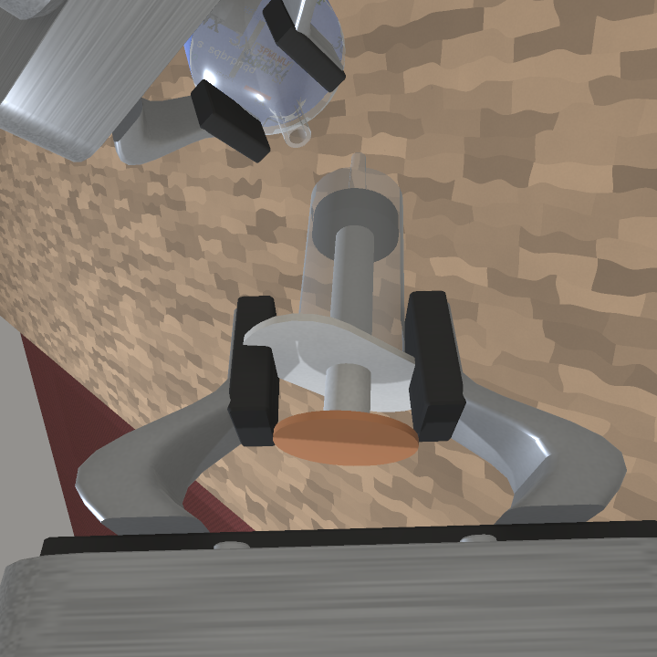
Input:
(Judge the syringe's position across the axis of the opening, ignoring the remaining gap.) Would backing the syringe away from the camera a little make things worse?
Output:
No
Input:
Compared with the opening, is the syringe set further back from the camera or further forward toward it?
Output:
Further forward
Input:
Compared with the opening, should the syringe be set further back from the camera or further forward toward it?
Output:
Further back
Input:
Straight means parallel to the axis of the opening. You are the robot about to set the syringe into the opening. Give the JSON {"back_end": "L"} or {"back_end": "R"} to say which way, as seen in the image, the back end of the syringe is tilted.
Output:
{"back_end": "L"}
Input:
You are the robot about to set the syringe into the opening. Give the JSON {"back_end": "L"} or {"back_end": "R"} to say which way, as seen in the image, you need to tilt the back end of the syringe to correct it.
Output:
{"back_end": "R"}
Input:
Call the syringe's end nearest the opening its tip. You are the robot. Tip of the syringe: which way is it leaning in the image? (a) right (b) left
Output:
a
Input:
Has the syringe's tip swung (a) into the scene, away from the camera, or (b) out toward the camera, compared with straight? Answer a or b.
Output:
a
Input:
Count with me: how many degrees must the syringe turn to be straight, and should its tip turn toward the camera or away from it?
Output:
7 degrees, toward the camera.
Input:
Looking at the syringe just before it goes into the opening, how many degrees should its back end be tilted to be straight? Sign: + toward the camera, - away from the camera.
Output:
-7°
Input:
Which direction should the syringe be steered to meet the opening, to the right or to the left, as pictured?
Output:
It should be steered to the left.
